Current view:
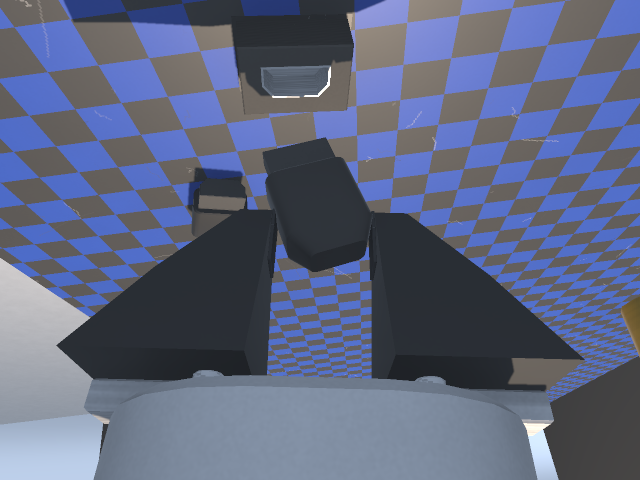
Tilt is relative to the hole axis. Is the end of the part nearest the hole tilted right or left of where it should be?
left
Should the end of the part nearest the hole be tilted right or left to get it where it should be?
right
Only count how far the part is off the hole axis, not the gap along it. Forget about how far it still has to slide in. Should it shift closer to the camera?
Yes
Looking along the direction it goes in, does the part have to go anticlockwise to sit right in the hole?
No
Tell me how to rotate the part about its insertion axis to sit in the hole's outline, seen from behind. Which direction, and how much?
Clockwise, 2 degrees
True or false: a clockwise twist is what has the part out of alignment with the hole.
False
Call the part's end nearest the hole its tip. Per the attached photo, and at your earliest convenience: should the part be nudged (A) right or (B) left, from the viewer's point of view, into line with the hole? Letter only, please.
A
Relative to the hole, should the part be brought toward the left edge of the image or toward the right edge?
It should be brought toward the right edge.
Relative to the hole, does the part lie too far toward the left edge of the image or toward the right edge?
It lies too far toward the left edge.
